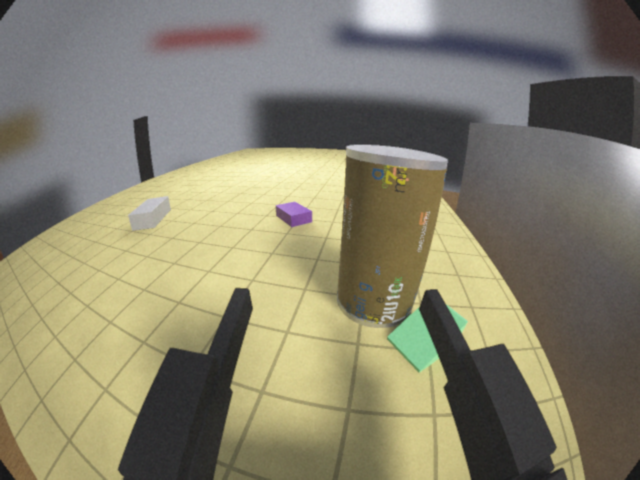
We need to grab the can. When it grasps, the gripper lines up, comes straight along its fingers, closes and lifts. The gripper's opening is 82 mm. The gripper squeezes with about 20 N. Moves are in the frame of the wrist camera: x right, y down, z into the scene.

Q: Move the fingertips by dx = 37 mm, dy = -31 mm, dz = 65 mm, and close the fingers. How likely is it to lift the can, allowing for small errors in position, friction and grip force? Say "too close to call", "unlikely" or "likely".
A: likely

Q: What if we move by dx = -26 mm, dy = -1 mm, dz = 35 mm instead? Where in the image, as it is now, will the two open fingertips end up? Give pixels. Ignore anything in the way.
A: (228, 281) and (359, 285)

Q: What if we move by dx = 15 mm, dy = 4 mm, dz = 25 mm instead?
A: (290, 296) and (427, 295)
